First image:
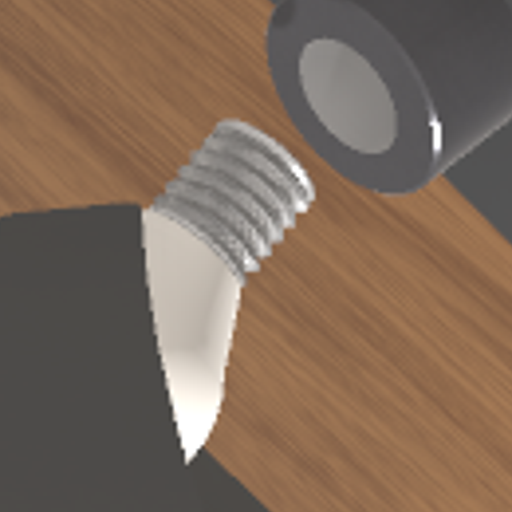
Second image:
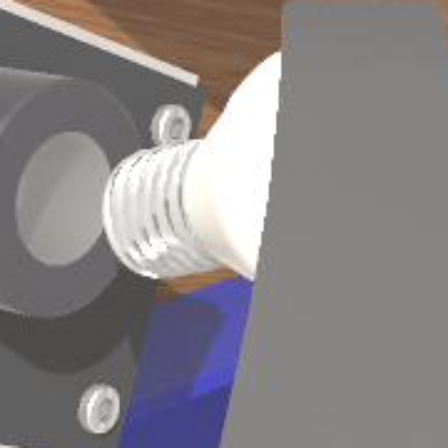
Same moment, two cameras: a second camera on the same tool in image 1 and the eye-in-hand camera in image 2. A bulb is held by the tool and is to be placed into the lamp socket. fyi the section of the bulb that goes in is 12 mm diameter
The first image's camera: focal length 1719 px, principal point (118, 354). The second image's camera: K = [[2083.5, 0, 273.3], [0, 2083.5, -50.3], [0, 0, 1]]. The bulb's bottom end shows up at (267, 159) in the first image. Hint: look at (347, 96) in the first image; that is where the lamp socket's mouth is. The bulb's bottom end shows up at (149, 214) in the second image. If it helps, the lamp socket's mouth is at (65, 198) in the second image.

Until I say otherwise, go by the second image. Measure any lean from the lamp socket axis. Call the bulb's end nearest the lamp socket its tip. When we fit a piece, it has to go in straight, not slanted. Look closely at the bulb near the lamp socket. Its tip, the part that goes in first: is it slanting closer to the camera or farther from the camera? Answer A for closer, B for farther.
B
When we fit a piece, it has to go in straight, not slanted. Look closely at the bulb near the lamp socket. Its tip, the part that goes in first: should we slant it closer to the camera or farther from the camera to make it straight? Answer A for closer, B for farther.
A
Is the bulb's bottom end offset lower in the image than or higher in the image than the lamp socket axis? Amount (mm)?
0 mm
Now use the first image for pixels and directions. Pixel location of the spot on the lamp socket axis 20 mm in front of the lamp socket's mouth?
(199, 205)
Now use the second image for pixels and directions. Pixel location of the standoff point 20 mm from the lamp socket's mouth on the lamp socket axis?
(222, 229)
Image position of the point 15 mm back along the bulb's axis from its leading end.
(259, 193)
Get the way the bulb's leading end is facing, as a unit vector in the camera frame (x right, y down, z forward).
[-0.68, 0.21, 0.70]
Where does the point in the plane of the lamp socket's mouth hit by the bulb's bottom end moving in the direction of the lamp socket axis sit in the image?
(62, 197)
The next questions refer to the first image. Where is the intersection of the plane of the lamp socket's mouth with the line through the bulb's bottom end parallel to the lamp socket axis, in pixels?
(349, 99)
